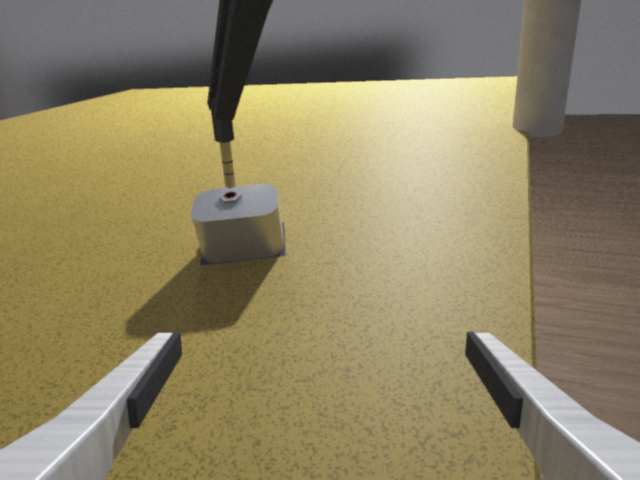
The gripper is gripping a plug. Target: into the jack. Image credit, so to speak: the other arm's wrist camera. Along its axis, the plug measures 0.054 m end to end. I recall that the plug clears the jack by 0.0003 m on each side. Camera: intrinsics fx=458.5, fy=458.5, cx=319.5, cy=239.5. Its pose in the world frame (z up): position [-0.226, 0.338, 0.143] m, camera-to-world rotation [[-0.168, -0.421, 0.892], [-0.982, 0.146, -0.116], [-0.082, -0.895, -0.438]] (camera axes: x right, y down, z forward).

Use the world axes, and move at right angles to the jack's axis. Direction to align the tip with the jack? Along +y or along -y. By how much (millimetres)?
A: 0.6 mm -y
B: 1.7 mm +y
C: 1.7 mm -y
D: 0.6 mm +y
B

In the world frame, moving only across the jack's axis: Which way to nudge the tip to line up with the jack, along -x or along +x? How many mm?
+x, 5.7 mm

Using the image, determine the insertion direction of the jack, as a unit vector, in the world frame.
[0.21, -0.02, -0.98]

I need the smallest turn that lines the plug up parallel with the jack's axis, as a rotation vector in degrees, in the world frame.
[-4, -5, -1]

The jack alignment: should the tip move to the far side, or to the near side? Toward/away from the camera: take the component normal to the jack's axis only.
far side

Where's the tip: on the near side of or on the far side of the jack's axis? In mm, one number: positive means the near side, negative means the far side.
+5.9

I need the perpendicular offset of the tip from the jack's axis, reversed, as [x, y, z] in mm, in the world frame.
[5.7, 1.7, 1.2]

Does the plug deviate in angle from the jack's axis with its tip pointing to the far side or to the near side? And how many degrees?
near side, 5°

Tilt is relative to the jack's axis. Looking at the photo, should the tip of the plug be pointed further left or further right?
It should be pointed further right.
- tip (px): [230, 186]
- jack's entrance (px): [230, 195]
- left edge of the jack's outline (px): [224, 196]
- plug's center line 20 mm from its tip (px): [226, 155]
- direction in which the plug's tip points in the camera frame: [0.01, 0.85, 0.53]
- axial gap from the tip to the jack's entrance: 9.2 mm
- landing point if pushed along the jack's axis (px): [233, 199]
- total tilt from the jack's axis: 7°
